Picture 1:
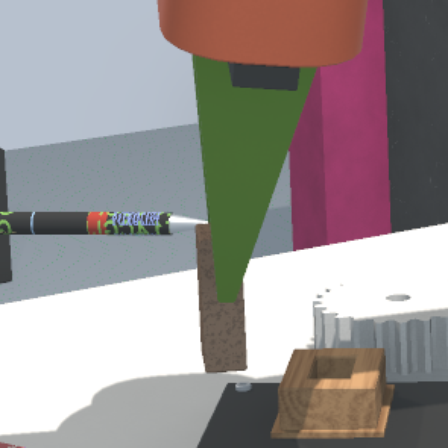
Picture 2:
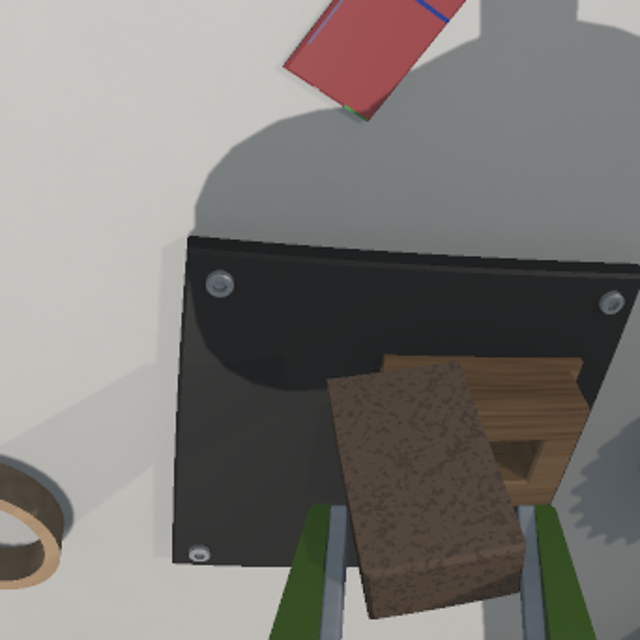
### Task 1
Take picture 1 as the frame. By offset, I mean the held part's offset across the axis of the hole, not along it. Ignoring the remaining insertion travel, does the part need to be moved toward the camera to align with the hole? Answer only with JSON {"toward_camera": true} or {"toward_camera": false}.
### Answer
{"toward_camera": false}
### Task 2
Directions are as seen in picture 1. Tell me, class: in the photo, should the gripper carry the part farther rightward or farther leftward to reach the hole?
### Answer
It should carry it farther rightward.
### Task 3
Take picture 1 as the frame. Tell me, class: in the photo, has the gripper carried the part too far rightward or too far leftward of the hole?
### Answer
It has carried it too far leftward.
